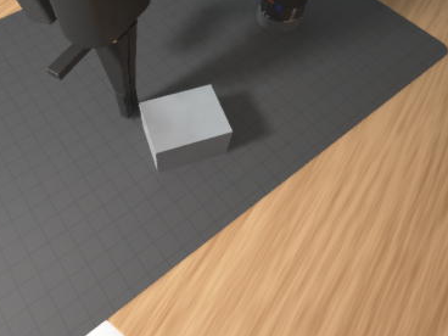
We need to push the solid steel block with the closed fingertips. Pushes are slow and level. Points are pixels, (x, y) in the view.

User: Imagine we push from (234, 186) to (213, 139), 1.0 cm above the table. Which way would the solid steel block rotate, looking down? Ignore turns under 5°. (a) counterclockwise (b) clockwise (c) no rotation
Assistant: a
